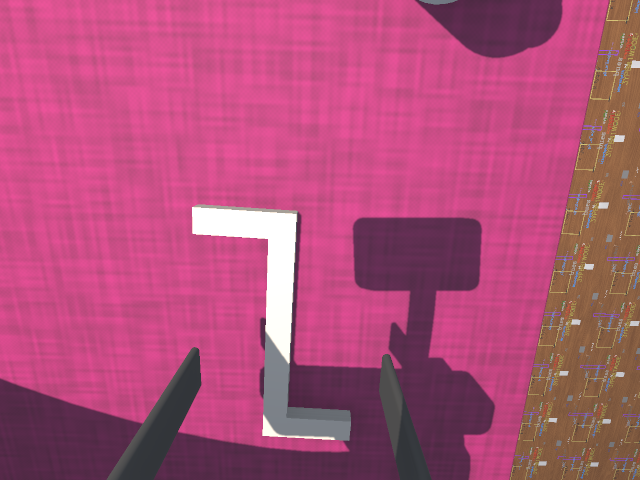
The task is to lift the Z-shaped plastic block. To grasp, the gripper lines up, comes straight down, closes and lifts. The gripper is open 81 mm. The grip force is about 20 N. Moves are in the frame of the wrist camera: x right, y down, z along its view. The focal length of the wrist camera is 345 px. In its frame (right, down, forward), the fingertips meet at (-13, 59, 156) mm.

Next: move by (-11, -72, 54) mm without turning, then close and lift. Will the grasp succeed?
No.

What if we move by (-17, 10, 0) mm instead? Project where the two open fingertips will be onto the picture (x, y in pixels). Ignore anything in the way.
(162, 389) and (341, 395)

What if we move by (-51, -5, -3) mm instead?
(82, 357) and (265, 364)

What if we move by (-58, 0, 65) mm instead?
(145, 329) and (271, 333)

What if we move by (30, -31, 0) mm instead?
(267, 298) and (446, 305)

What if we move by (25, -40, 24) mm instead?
(264, 272) and (419, 277)

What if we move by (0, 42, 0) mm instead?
(201, 460) and (380, 466)

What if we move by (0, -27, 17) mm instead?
(213, 300) and (374, 306)
